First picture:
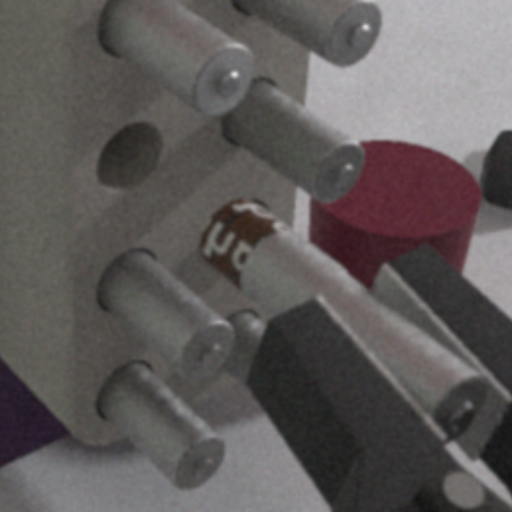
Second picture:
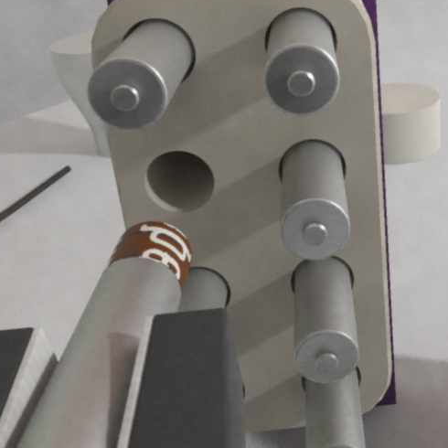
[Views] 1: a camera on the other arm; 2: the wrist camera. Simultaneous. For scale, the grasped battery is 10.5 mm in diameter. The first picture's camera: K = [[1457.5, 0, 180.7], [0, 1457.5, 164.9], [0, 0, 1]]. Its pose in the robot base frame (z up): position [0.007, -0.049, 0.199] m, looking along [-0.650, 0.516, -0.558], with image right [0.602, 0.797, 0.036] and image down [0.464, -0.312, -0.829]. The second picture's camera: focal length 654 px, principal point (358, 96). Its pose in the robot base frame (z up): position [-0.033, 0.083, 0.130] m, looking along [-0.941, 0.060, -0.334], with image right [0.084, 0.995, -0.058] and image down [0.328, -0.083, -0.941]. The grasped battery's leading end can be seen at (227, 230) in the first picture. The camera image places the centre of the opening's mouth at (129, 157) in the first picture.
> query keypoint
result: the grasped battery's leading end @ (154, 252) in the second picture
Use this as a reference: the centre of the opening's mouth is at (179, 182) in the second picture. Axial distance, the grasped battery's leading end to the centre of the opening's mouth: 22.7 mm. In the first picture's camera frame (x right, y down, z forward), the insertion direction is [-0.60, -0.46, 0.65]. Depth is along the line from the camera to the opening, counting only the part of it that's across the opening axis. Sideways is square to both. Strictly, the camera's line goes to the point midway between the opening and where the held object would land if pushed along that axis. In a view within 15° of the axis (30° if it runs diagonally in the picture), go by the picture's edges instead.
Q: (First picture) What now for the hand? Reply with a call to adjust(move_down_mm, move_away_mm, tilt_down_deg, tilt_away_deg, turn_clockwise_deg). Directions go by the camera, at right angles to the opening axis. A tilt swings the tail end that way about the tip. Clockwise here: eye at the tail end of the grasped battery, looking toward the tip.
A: adjust(0.5, -0.1, 0, 0, 0)
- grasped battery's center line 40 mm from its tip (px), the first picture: (433, 394)
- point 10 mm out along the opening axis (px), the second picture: (168, 210)
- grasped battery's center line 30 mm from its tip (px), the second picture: (90, 418)
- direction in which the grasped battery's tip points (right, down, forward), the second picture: [-0.08, -0.33, 0.94]
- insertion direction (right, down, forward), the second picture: [-0.08, -0.33, 0.94]
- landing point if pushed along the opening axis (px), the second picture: (181, 180)
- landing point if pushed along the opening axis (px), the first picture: (132, 155)
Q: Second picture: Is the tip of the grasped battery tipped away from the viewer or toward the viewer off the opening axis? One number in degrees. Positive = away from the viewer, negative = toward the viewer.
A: 0
